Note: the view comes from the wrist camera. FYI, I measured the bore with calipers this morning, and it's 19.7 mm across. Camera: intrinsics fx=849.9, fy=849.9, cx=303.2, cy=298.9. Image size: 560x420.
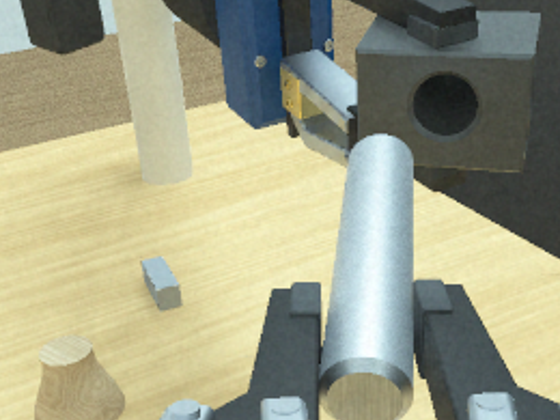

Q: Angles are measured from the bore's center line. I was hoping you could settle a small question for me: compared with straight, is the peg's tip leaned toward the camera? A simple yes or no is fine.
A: No

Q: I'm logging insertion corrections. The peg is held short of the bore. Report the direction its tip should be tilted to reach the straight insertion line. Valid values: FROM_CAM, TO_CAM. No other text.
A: TO_CAM

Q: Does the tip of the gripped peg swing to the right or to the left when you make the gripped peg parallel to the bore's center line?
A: right

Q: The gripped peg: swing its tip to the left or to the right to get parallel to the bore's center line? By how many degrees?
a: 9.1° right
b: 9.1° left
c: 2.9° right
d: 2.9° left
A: a

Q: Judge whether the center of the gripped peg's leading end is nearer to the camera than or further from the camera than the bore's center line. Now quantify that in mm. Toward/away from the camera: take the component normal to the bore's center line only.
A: 8.1 mm further

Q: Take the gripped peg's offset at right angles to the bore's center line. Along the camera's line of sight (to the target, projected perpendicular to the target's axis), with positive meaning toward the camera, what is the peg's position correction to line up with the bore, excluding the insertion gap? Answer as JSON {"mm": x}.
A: {"mm": 8.1}
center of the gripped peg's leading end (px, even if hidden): (380,161)
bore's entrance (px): (444,107)
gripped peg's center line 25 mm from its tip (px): (377,205)
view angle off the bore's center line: 23.8°
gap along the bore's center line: 30.4 mm
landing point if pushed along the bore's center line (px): (400,117)
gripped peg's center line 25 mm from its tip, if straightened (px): (361,204)
